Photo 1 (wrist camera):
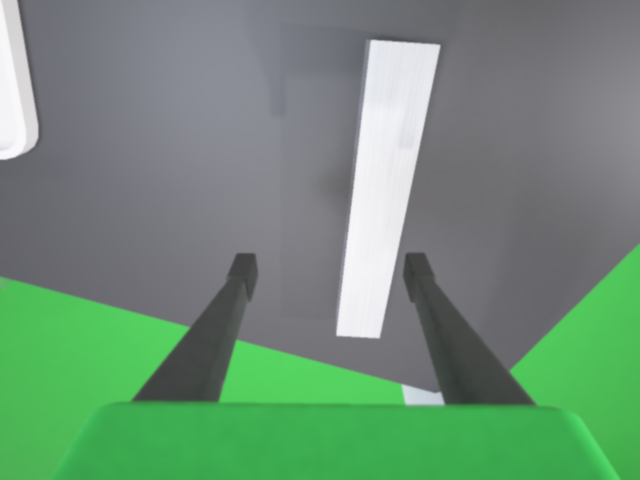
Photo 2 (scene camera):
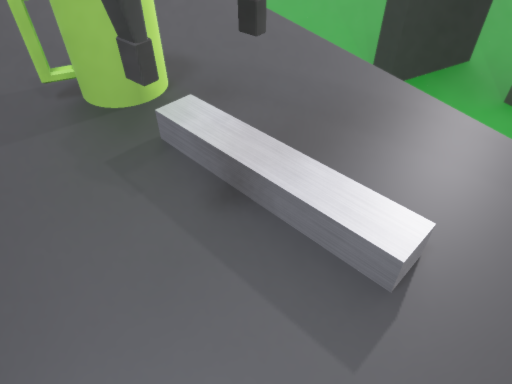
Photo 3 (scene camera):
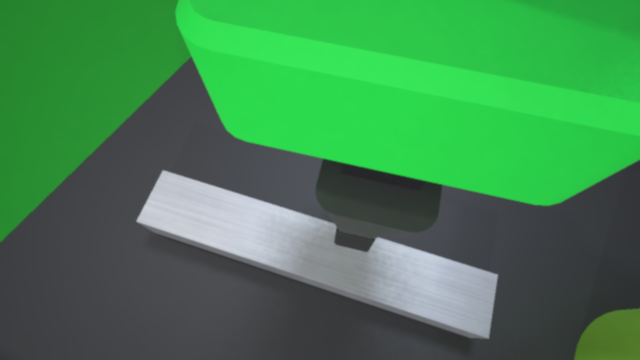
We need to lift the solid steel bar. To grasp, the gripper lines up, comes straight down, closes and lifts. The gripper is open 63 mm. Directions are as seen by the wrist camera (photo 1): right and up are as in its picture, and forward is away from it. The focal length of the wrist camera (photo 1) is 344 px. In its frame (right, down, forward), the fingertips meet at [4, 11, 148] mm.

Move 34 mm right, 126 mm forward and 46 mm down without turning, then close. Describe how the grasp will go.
It swings in the fingers, since they grip too far from its center of mass.

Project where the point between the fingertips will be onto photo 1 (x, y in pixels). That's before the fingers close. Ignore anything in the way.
[368, 311]

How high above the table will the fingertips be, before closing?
10 mm

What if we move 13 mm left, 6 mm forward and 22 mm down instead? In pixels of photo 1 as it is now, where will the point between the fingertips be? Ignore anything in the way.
[299, 313]

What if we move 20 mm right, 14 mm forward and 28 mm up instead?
[371, 203]

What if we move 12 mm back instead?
[331, 267]

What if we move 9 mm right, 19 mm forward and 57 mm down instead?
[347, 379]

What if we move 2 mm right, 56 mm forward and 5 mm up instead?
[330, 249]

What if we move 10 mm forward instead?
[329, 263]

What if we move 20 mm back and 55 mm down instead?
[331, 415]

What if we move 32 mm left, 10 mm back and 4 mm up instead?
[250, 256]
